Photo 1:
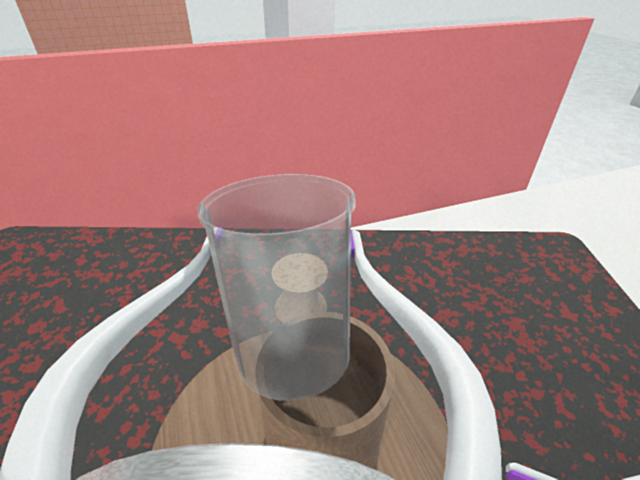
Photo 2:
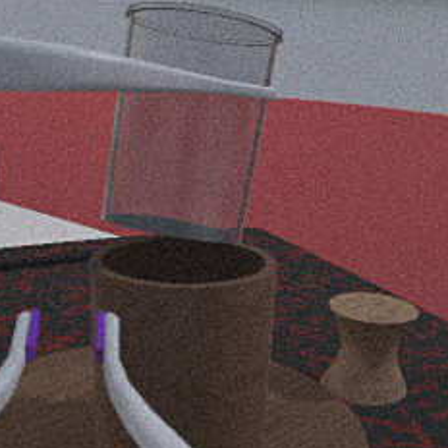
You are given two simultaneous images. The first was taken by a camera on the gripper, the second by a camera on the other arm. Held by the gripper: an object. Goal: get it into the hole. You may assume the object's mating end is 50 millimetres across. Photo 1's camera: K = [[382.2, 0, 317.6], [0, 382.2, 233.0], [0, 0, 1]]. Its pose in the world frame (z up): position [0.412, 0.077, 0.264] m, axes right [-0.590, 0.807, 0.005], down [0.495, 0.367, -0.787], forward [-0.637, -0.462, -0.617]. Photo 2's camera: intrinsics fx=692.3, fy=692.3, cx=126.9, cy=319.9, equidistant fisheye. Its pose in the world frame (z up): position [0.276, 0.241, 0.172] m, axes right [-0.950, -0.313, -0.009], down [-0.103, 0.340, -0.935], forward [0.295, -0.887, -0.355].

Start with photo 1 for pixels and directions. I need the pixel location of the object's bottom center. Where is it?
(293,353)
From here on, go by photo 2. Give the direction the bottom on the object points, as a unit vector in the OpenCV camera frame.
[-0.15, 0.96, 0.25]
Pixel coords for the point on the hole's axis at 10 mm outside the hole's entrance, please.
(183,229)
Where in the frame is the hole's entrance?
(183,258)
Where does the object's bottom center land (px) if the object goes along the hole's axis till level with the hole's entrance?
(171,248)
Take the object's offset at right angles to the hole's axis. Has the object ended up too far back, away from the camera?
Yes
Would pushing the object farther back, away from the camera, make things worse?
Yes
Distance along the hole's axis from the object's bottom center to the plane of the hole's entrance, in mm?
7 mm
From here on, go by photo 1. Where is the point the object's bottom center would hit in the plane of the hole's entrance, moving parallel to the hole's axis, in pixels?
(294,363)
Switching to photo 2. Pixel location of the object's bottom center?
(171,228)
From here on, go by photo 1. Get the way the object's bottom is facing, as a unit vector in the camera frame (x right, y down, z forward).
[0.05, 0.89, 0.46]
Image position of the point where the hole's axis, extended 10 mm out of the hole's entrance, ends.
(325,352)
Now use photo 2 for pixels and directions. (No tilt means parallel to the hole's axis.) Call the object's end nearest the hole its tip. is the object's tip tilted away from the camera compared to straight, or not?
no
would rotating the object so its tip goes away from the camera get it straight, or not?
yes
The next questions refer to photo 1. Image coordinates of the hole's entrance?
(325,365)
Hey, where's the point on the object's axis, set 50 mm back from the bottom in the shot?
(283,257)
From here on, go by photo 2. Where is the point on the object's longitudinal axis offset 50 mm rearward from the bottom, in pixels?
(194,88)
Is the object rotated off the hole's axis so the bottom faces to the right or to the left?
left
